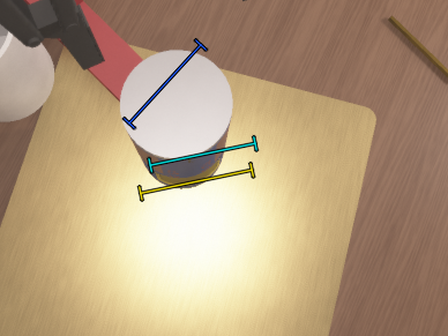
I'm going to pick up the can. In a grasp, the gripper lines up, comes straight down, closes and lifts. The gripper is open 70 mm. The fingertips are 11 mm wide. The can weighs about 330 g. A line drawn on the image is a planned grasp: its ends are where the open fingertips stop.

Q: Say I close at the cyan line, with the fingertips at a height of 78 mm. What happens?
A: A finger hits the can on the way in.
